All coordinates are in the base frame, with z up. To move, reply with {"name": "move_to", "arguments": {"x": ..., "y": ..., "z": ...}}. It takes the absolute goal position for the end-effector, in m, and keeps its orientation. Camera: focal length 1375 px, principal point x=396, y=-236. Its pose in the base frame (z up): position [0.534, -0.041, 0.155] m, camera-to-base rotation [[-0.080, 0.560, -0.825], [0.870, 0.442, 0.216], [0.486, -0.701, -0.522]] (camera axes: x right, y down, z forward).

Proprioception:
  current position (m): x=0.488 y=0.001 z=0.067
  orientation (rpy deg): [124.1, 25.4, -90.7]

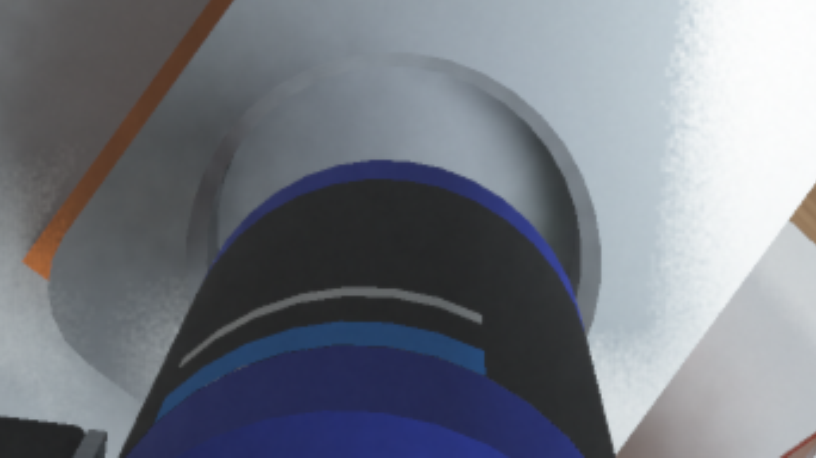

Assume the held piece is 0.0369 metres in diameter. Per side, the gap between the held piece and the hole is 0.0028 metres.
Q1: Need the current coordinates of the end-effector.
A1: x=0.488 y=0.001 z=0.067
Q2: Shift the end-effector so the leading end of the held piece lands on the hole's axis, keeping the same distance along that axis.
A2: {"name": "move_to", "arguments": {"x": 0.488, "y": 0.001, "z": 0.067}}
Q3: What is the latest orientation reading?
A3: [124.1, 25.4, -90.7]
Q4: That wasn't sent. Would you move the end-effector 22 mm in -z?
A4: {"name": "move_to", "arguments": {"x": 0.488, "y": 0.001, "z": 0.045}}
